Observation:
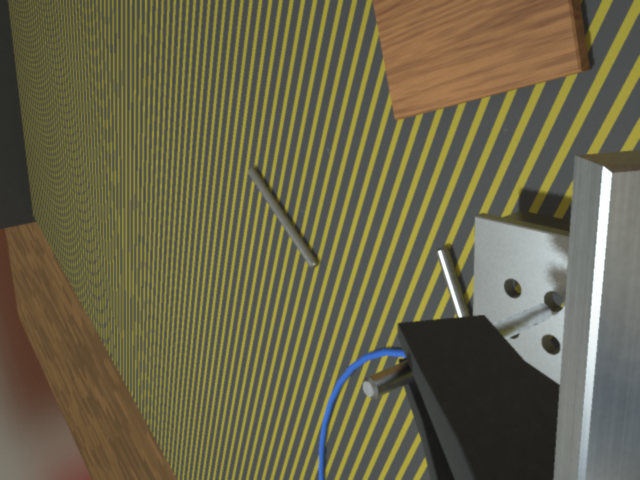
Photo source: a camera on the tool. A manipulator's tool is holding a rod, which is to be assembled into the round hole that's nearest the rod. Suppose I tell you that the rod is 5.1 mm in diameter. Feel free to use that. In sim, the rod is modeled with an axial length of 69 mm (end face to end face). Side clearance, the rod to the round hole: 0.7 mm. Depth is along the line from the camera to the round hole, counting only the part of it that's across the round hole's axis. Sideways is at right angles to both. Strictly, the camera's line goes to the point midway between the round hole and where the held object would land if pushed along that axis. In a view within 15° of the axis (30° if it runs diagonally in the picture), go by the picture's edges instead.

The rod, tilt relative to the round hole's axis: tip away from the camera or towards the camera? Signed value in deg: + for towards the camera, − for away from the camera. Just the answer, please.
-2

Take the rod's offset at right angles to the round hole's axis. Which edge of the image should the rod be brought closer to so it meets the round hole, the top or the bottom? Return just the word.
top

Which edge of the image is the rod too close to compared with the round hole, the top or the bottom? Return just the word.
bottom

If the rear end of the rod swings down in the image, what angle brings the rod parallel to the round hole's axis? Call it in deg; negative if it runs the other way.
2

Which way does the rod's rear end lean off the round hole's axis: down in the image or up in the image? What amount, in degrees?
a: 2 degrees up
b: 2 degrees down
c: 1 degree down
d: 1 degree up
a

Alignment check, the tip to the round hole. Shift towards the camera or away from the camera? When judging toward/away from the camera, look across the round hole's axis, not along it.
Towards

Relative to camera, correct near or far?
Near

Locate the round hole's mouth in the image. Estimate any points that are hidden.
(553, 301)

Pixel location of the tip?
(545, 311)

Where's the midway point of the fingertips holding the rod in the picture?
(441, 344)

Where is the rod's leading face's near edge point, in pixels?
(549, 308)

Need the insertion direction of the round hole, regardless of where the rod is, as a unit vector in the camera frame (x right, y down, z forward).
[0.79, -0.24, 0.56]

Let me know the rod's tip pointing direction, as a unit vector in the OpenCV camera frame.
[0.79, -0.18, 0.58]

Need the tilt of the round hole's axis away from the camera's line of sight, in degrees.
38

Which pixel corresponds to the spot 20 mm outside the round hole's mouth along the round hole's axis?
(511, 323)

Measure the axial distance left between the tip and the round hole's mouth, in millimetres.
2.3

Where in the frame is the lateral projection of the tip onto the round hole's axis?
(549, 303)

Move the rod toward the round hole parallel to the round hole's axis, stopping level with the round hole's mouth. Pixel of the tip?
(549, 308)
